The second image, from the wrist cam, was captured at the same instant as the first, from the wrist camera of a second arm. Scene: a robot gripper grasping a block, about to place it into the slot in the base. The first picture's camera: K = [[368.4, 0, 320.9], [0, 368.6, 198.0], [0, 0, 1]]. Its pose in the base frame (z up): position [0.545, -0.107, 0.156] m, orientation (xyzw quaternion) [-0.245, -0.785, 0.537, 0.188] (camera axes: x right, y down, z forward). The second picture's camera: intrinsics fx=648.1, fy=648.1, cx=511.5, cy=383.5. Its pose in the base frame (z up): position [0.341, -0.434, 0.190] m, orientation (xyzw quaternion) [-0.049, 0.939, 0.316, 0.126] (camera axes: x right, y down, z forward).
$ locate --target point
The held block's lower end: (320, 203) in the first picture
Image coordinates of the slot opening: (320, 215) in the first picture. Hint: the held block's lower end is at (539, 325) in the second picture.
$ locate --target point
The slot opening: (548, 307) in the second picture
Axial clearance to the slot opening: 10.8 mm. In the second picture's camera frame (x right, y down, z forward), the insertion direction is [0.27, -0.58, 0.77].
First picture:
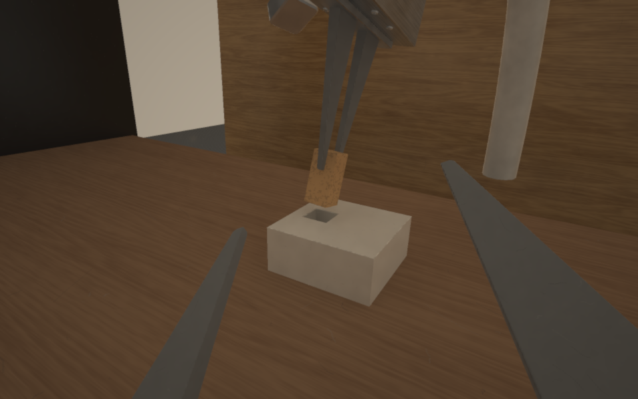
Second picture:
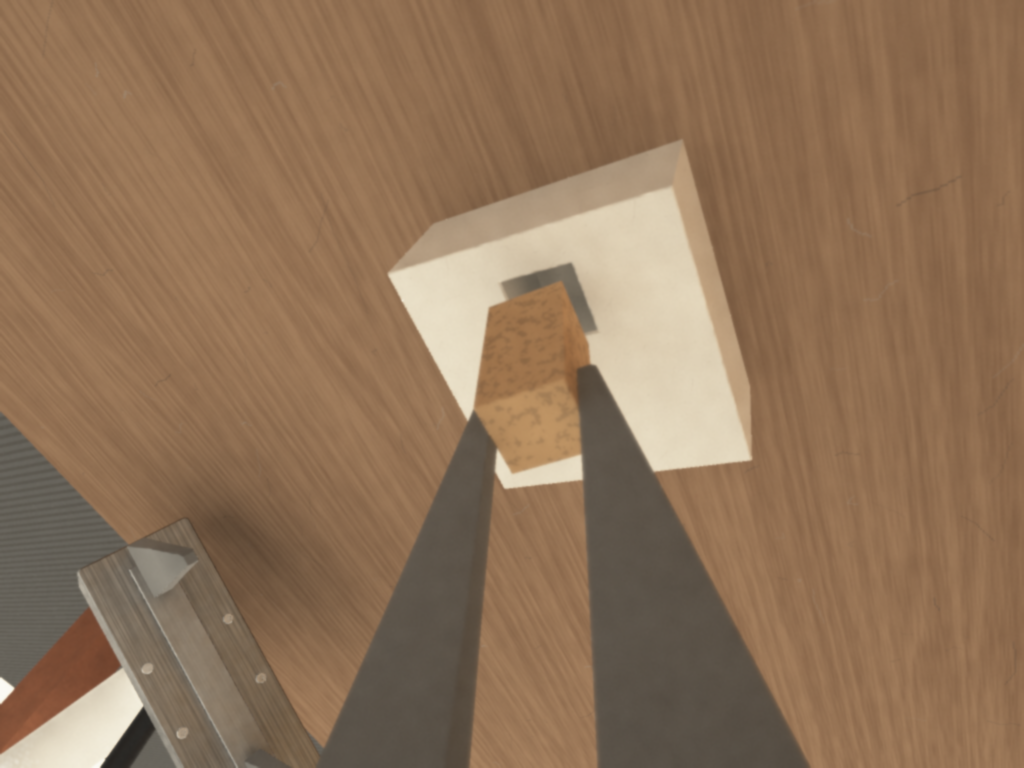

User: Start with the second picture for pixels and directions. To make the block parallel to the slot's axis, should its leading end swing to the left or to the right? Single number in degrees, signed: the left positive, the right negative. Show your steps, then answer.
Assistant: Leading end at (539, 325)
30 mm back along its center line: (537, 390)
If it were straight, that would be at (509, 389)
The difference has a component of 25.7 px to the right
At about 4.22 px/mm, that's 25.7 / 4.22 = 6.1 mm
Its tail end leans asin(6.1 / 30) = 12° that way, so its leading end points to the left
Answer: -12
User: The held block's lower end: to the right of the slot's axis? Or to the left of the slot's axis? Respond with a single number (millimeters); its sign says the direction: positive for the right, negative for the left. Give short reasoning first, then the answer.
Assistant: Leading end at (539, 325), slot at (548, 307)
Gap along the axis ≈ 10.8 mm
Pushed straight in, it lands at (548, 306)
Its miss has a component of 1.0 px to the left
Scale that way ≈ 3.49 px/mm
Offset = 1.0 / 3.49 = 0.3 mm
Answer: -0.3
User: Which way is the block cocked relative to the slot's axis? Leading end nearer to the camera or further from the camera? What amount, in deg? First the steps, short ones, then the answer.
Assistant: Leading end at (539, 325)
30 mm back along its center line: (537, 390)
If it were straight, that would be at (509, 389)
The difference has a component of 9.1 px nearer to the camera
At about 3.24 px/mm, that's 9.1 / 3.24 = 2.8 mm
Its tail end leans asin(2.8 / 30) = 5° that way, so its leading end points further from the camera
Answer: further, 5°
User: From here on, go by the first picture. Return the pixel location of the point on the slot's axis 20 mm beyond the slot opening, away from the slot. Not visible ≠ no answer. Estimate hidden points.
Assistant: (321, 193)
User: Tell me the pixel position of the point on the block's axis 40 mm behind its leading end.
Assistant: (330, 156)
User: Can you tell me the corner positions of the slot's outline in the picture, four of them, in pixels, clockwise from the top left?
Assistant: (302, 216), (316, 208), (338, 213), (325, 222)
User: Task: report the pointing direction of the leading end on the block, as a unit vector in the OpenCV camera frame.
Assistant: [-0.20, 0.96, 0.20]
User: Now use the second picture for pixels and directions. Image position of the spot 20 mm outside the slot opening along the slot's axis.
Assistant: (531, 344)
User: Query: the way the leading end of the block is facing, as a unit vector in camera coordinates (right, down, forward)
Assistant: [0.05, -0.59, 0.81]
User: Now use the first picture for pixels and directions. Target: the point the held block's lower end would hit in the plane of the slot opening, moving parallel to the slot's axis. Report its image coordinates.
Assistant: (320, 215)
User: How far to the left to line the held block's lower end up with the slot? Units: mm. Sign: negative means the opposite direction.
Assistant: -0.4
